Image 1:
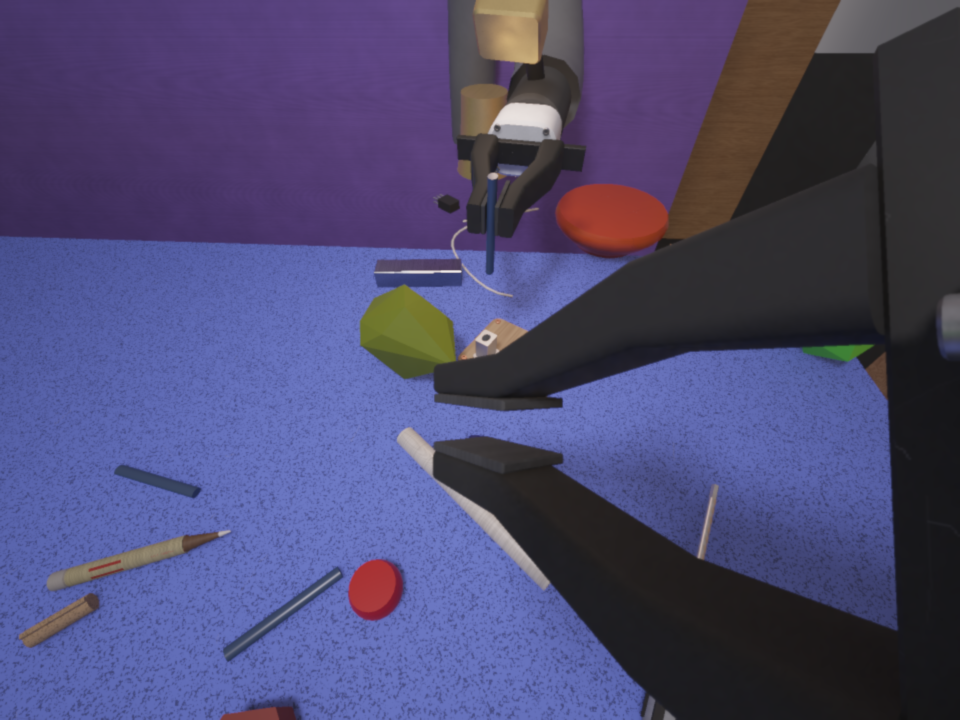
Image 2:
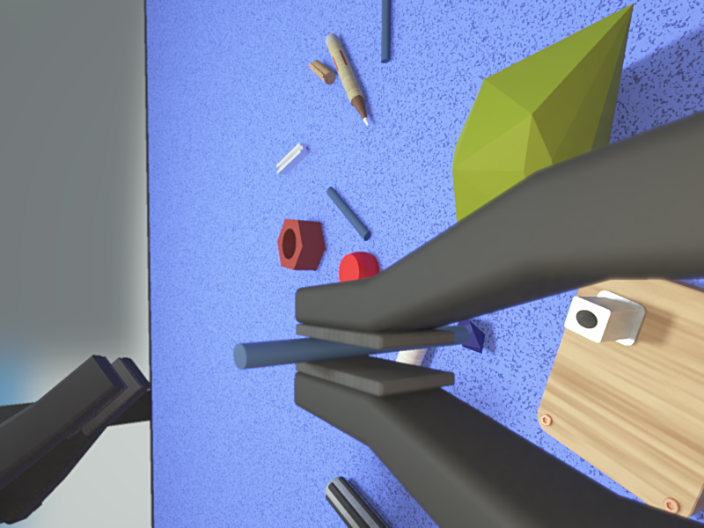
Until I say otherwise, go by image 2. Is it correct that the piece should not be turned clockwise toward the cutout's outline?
No
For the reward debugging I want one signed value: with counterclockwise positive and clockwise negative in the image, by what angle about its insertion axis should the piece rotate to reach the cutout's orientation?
-21°
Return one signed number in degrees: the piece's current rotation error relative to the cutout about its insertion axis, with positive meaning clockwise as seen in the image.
-21
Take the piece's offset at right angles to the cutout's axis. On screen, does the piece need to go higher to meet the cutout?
Yes
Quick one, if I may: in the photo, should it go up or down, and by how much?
Up, 2 mm
